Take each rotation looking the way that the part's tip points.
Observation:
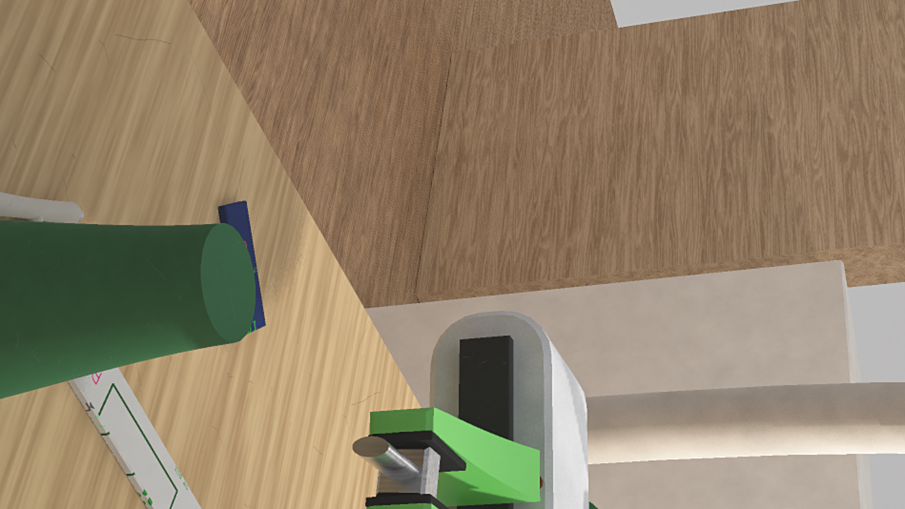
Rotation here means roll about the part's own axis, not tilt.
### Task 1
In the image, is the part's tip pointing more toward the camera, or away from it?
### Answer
toward
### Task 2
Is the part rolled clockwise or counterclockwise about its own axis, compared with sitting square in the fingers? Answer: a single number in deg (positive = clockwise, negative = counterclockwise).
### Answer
-5
